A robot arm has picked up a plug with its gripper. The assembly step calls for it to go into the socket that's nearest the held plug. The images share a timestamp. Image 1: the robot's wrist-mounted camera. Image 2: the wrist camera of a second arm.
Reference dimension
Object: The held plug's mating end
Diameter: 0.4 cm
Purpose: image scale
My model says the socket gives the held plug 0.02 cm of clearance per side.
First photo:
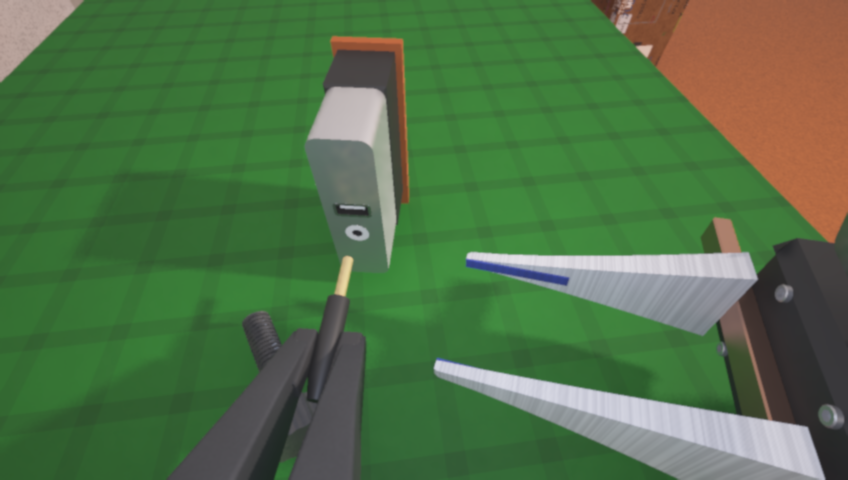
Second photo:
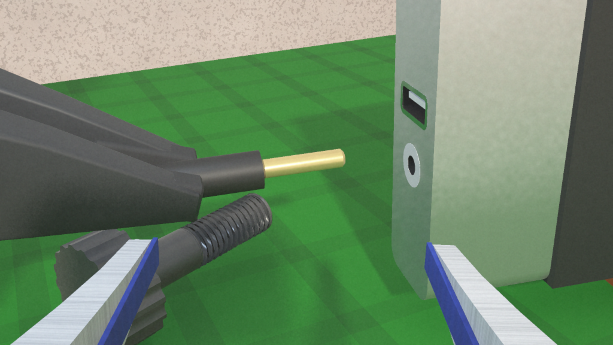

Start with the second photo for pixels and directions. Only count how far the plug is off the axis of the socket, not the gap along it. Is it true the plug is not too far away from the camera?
Yes

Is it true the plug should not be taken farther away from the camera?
No

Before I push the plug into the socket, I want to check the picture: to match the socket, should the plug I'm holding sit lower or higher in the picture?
lower
